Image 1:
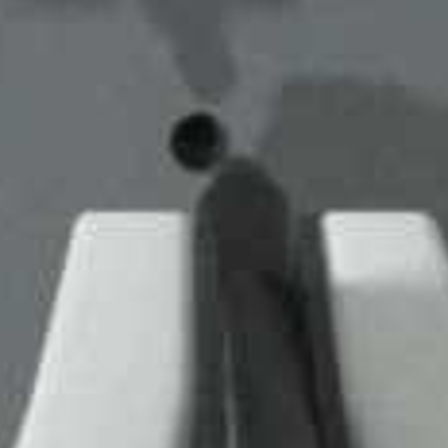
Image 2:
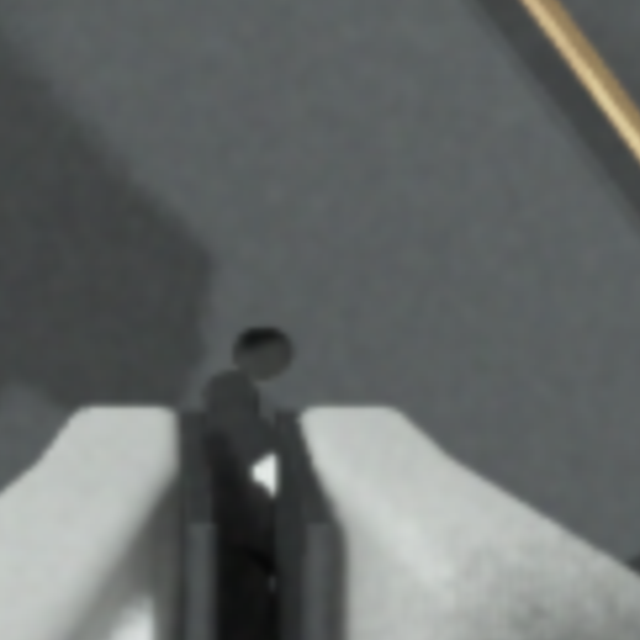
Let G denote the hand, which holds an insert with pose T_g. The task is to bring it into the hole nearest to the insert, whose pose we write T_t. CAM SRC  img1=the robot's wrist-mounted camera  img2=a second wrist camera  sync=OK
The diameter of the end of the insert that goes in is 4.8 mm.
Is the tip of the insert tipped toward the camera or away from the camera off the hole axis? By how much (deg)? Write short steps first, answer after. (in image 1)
If it were straight, the insert would be seen about 19° from end-on
It's seen about 19° from end-on
Its tail end leans 19 - 19 = 0°
=> 0°
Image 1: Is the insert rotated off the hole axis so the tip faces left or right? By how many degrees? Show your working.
Tip at [238, 180]
30 mm back along its center line: [260, 330]
If it were straight, that would be at [260, 330]
The difference has a component of 0.0 px left
At about 15.1 px/mm, that's 0.0 / 15.1 = 0.0 mm
Its tail end leans asin(0.0 / 30) = 0° that way
=> 0°
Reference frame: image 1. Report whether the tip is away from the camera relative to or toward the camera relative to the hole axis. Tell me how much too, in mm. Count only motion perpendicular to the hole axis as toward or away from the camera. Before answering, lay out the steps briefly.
Image 1: tip at [238, 180], hole at [200, 143]
Image 2: tip at [230, 393], hole at [262, 354]
Let g be the gap along the axis, d the offset away from image 1's camera, and s the offset to the right in image 1
s ≈ 2.9 mm
In image 1 it looks 3.3 mm out along the axis: 0.3 g + 0.95 d - 0.03 s = 3.3
In image 2 it looks 3.0 mm out along the axis: 0.5 g - 0.87 d + 0.02 s = 3.0
Solving: g = 7.8 mm, d = 1.1 mm
=> away, 1.1 mm
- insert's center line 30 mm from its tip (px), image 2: [242, 605]
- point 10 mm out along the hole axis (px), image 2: [267, 414]
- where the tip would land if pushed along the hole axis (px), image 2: [227, 347]
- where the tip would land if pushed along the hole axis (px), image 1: [234, 151]
